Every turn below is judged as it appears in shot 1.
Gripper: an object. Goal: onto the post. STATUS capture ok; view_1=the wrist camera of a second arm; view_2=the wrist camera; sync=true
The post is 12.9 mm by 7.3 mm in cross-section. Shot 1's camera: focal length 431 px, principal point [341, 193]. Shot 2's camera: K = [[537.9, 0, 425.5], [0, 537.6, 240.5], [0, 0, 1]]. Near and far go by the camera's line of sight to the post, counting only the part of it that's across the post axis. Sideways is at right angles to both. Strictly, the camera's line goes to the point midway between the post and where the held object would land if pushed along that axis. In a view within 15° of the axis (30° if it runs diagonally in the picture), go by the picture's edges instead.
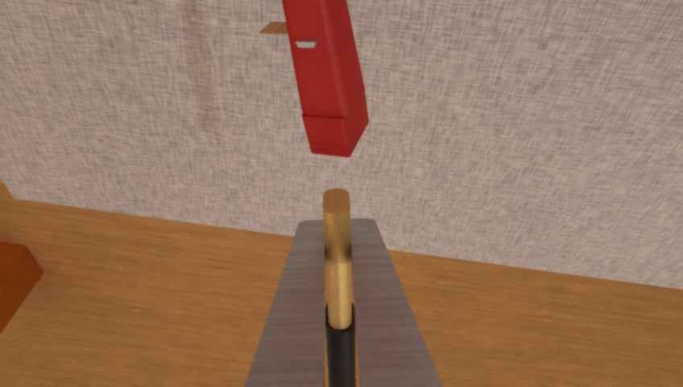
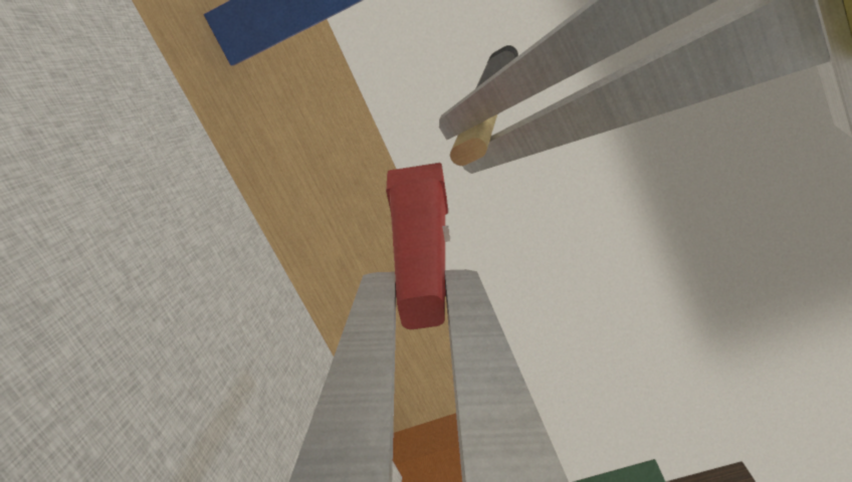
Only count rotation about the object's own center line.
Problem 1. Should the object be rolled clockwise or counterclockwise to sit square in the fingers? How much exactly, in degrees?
Clockwise, 8°
